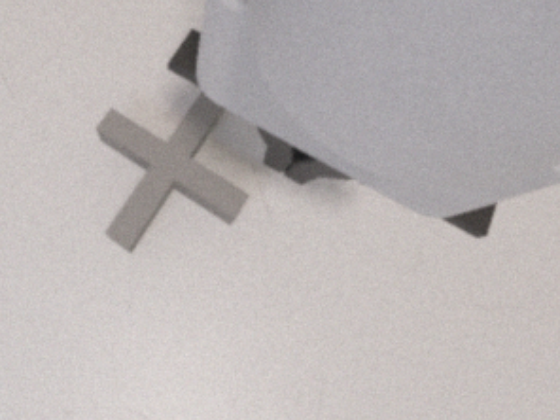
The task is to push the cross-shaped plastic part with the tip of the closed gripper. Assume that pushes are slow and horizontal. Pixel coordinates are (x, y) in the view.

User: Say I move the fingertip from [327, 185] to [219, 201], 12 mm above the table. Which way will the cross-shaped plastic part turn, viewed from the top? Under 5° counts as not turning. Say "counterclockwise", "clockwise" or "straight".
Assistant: clockwise

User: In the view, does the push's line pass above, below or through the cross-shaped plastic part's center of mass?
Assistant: Below it

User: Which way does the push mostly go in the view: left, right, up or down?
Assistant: left
